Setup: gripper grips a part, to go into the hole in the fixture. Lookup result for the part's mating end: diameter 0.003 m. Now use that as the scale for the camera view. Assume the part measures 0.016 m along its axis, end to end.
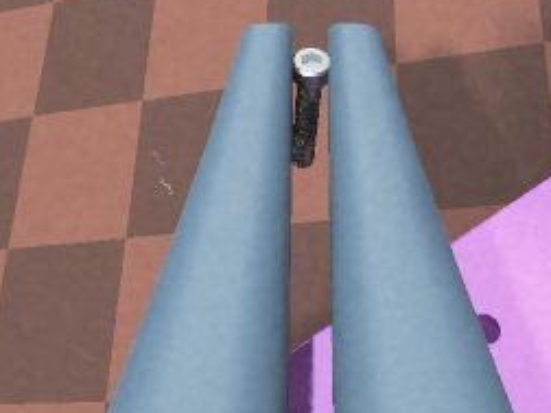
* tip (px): [302, 159]
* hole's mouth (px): [485, 328]
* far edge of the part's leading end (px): [304, 150]
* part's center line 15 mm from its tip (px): [311, 68]
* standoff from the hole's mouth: 4.2 mm
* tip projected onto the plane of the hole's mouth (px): [301, 179]
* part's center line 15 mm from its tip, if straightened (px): [304, 78]
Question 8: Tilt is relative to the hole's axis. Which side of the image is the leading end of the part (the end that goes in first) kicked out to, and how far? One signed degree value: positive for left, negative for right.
2°
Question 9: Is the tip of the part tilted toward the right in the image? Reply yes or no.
no
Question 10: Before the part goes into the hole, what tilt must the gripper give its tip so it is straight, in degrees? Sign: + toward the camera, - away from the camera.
-6°
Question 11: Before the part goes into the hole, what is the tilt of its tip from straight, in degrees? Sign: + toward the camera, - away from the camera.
+6°
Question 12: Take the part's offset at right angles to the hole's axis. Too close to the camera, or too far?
Too far.
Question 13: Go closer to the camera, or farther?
Closer.
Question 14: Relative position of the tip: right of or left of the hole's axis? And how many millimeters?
left, 23.4 mm
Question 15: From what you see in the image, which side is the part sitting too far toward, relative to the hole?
The left
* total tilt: 6°
